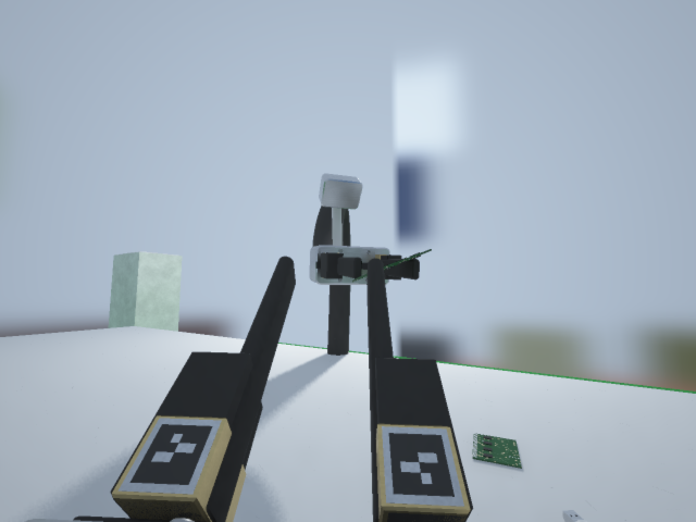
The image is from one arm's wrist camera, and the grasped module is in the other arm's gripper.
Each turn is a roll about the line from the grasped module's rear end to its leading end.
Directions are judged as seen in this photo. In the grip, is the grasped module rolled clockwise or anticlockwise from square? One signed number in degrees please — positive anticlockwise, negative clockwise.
21
